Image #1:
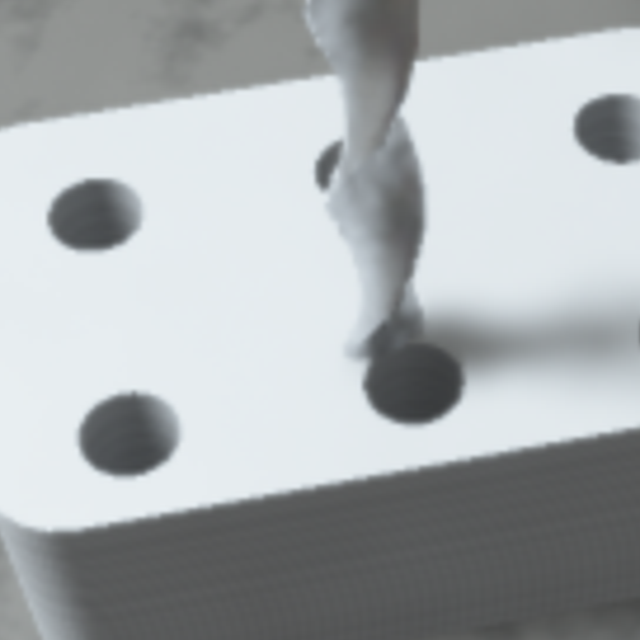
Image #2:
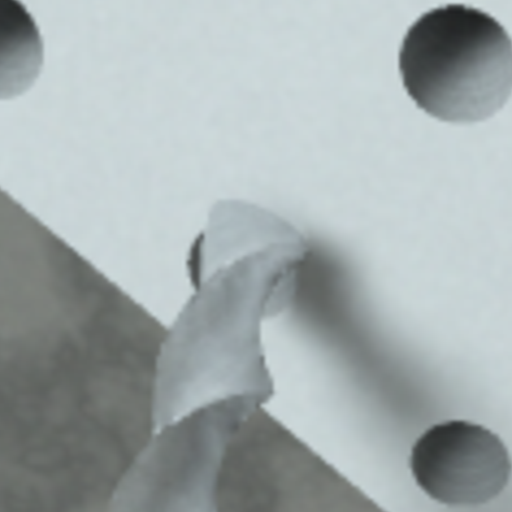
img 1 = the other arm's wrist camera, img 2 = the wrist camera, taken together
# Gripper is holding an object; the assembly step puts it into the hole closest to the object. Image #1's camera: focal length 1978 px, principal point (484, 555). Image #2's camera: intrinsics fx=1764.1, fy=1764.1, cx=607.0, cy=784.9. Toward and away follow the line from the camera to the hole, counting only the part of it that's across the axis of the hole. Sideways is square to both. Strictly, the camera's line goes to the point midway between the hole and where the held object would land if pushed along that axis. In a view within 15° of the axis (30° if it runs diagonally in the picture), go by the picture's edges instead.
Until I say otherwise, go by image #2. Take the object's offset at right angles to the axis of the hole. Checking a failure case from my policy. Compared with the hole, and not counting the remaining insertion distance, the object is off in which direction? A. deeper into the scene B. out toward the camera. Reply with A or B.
B

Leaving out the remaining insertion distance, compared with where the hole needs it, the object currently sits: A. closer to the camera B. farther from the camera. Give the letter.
A

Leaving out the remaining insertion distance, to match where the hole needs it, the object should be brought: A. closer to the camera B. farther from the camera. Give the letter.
B
